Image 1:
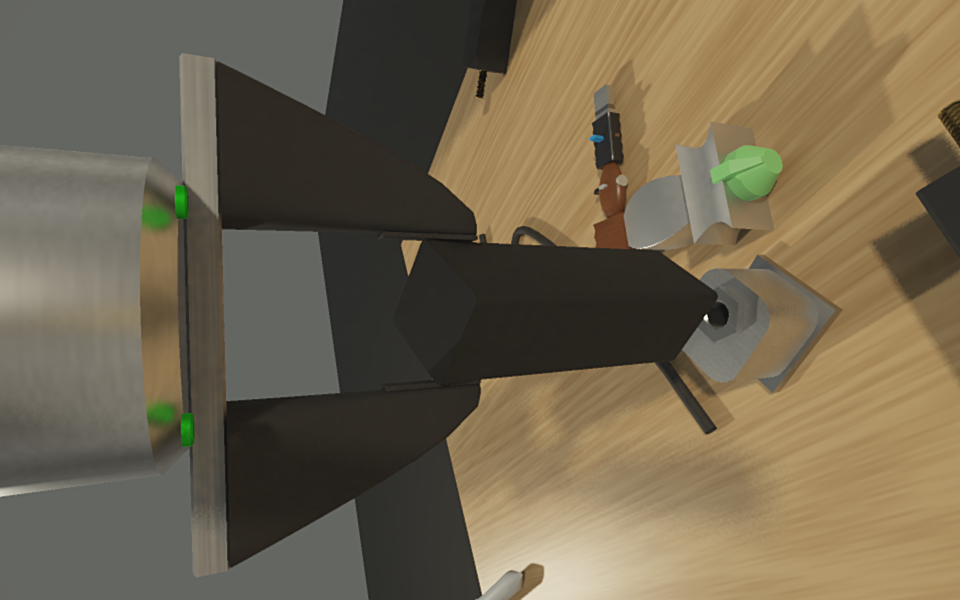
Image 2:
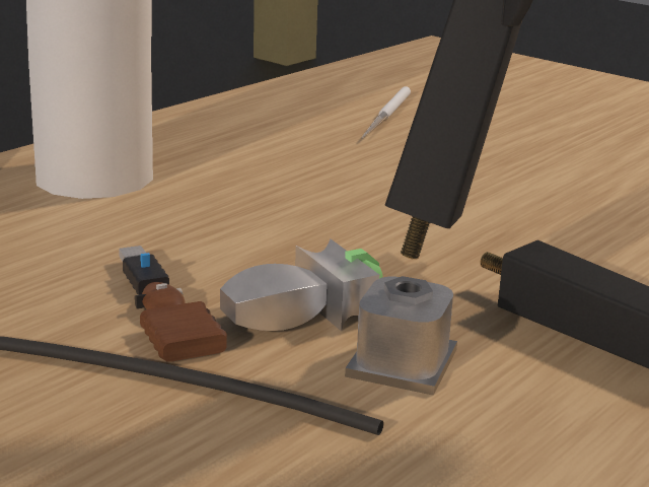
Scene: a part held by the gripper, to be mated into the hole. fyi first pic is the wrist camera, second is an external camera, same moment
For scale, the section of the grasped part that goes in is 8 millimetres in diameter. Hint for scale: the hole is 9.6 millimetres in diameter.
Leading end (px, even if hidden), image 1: (694, 304)
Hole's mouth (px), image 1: (716, 314)
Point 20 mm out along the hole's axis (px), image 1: (674, 316)
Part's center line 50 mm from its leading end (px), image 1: (605, 306)
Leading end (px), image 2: (409, 255)
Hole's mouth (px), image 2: (408, 286)
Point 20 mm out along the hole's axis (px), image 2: (411, 241)
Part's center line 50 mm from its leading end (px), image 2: (447, 138)
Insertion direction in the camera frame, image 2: [-0.04, 0.91, 0.41]
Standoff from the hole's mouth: 11.9 mm
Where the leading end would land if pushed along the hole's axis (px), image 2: (407, 282)
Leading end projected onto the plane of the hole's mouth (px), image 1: (718, 303)

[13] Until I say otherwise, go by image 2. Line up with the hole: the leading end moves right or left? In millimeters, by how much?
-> Right, 0.6 mm

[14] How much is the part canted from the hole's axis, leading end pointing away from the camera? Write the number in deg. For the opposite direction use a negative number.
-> -6

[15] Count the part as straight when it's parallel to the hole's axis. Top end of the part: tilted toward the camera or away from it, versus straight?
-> Away

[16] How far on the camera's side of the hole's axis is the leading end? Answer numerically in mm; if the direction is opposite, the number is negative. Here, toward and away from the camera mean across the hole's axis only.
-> -4.1

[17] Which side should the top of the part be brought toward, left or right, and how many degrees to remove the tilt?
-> Left, 13°
